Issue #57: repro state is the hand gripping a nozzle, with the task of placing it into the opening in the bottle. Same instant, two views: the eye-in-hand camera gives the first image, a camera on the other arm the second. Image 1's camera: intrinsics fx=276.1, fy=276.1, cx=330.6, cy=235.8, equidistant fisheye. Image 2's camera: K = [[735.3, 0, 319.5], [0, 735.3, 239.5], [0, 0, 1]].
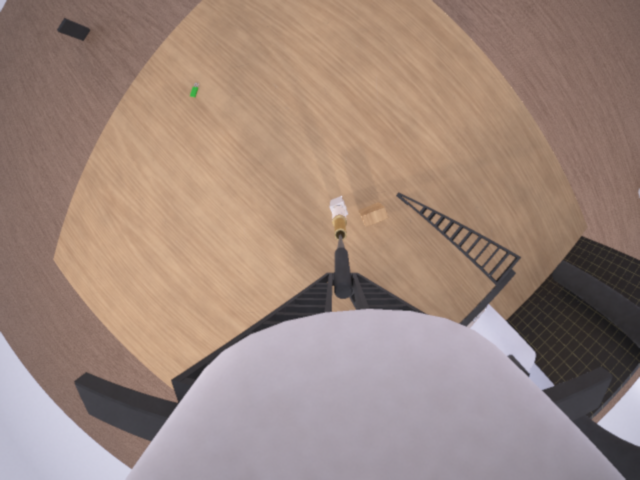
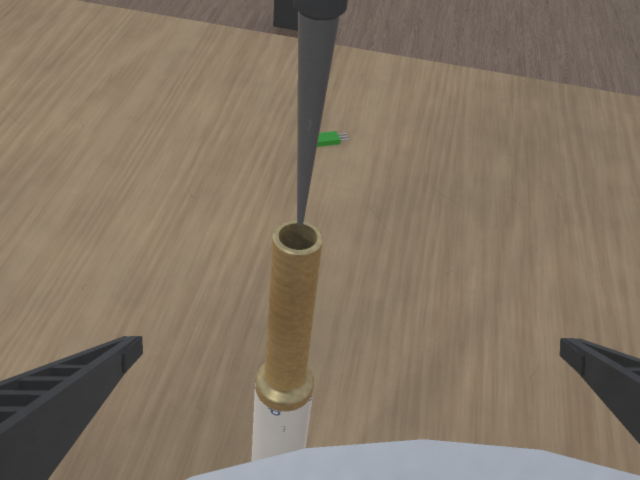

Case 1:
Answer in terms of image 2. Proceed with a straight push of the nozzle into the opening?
Yes. It's lined up and straight, so push it straight in.
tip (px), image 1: [340, 235]
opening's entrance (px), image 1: [340, 234]
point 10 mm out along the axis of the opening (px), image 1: [340, 237]
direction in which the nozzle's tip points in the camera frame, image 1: [0.02, -0.25, 0.97]
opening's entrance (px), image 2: [298, 236]
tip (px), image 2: [300, 223]
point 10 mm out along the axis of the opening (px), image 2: [300, 203]
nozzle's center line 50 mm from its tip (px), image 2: [318, 22]
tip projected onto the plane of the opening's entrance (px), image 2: [299, 234]
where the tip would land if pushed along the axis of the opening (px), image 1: [340, 234]

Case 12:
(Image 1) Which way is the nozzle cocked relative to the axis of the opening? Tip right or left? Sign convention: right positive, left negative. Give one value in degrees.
0
